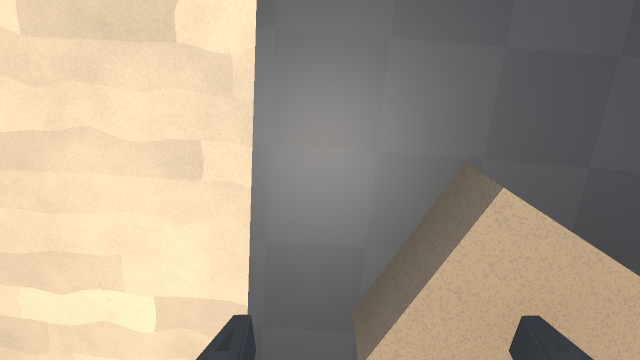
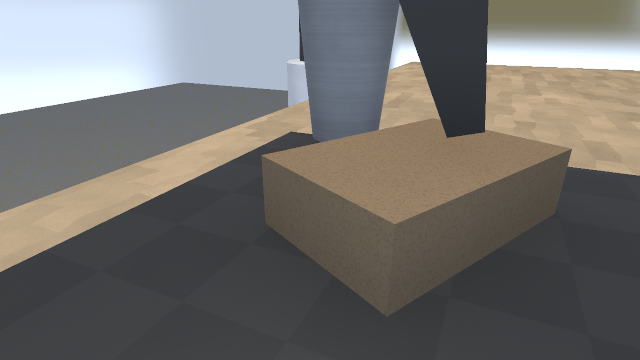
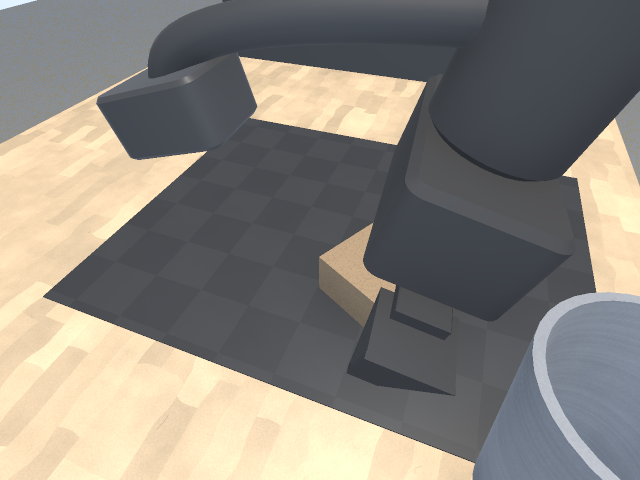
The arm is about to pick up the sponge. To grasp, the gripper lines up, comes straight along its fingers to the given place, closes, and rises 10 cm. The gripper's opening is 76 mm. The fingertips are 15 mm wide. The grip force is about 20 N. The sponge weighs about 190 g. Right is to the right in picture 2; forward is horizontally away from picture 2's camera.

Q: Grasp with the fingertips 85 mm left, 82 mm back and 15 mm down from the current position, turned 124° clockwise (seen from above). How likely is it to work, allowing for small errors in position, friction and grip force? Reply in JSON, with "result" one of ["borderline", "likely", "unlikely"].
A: {"result": "borderline"}
